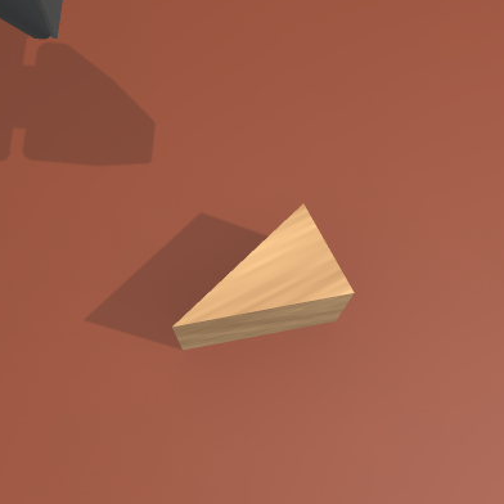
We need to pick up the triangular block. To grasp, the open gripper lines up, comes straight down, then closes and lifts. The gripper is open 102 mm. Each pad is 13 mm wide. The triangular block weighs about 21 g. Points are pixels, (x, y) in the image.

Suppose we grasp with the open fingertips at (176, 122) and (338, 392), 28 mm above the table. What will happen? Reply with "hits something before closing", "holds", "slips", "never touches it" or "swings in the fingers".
holds
